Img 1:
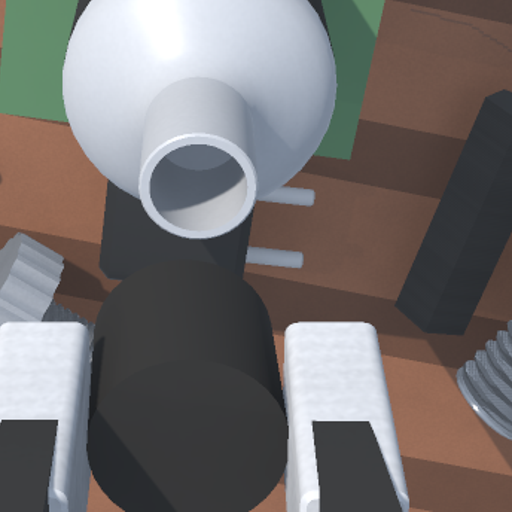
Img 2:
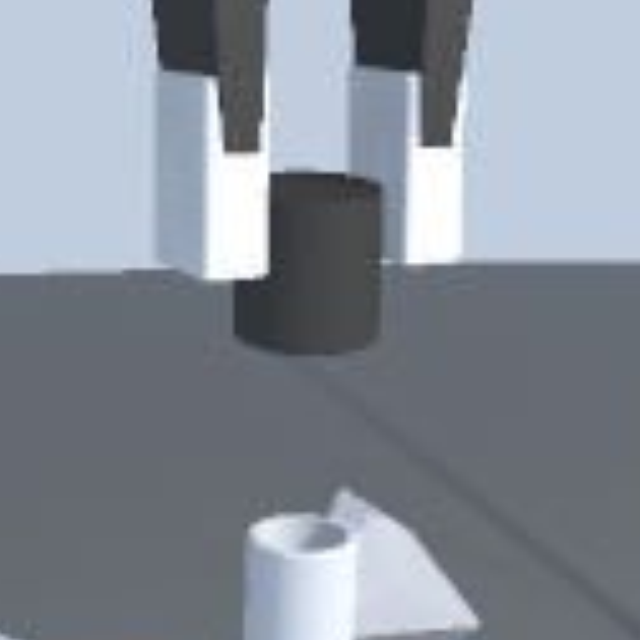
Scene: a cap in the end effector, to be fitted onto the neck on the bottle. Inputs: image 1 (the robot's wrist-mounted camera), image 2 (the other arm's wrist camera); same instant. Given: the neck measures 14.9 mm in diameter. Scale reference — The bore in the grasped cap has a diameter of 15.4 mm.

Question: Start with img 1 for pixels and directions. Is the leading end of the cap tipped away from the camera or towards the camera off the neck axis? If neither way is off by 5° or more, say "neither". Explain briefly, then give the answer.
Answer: If it were straight, the cap would be seen about 34° from end-on
It's seen about 31° from end-on
Its rear end leans 34 - 31 = 3° towards the camera, so its leading end points away from the camera
So: neither
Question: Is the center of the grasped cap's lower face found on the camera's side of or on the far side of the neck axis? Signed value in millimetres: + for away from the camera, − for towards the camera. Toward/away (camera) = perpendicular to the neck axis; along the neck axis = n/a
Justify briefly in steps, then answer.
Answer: Img 1: leading end at (182, 337), neck at (198, 188)
Img 2: leading end at (306, 333), neck at (303, 533)
Let g be the gap along the axis, d the offset away from img 1's camera, and s the offset to the right in img 1
s ≈ -1.5 mm
In img 1 it looks 16.1 mm out along the axis: 0.46 g + 0.89 d + 0.01 s = 16.1
In img 2 it looks 26.4 mm out along the axis: 0.93 g + 0.32 d - 0.17 s = 26.4
Solving: g = 26.6 mm, d = 4.4 mm
So: +4.4
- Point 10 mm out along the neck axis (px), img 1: (198, 227)
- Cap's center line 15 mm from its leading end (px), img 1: (186, 417)
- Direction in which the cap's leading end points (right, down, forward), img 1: [-0.01, -0.40, 0.92]
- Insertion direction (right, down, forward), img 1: [0.03, -0.44, 0.90]
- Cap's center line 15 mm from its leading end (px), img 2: (308, 223)
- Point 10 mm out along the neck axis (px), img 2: (306, 463)
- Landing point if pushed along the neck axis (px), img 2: (298, 521)
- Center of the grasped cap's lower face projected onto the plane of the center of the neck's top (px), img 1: (185, 218)
